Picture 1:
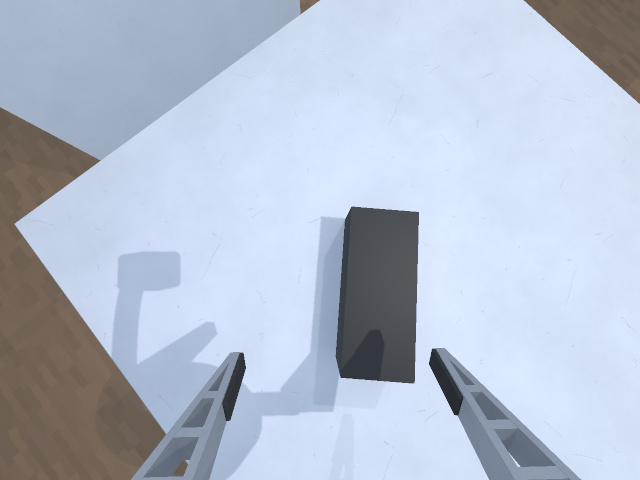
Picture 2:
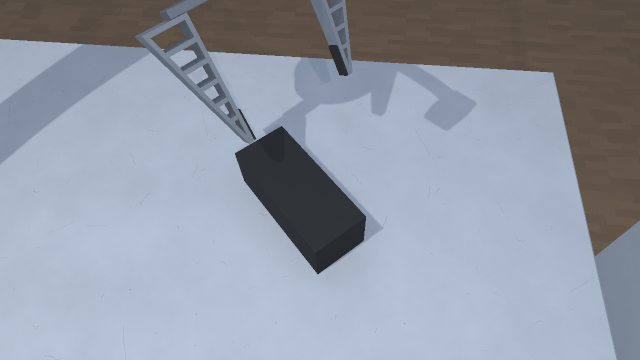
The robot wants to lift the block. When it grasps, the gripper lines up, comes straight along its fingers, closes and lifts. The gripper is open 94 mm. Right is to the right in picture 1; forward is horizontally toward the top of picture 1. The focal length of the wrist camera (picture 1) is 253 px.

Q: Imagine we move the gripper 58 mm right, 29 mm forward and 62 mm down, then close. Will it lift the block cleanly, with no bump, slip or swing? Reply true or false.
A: false

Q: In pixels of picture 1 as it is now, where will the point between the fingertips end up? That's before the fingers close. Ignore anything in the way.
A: (406, 291)

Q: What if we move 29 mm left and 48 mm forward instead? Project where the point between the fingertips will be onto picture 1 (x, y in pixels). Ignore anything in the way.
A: (281, 262)

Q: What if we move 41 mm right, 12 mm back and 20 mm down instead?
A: (405, 367)

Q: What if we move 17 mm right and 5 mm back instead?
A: (371, 368)
